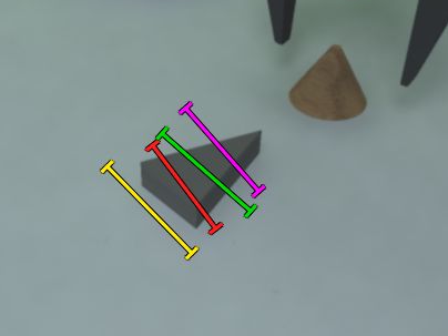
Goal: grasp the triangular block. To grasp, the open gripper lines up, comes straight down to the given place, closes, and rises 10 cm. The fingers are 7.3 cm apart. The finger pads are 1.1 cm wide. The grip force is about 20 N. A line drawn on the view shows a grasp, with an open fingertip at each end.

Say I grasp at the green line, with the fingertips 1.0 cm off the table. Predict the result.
It's held firmly, and lifts cleanly.
